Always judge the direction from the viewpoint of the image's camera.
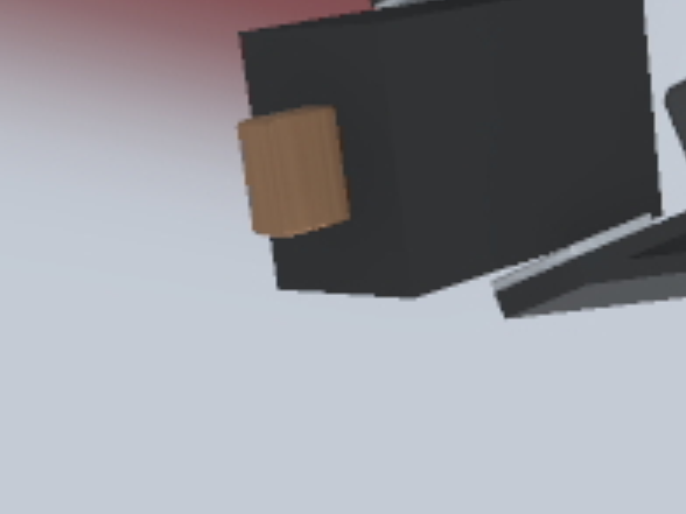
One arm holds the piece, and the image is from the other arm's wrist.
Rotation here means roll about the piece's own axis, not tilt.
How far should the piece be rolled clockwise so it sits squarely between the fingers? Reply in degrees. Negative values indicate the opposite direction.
-20
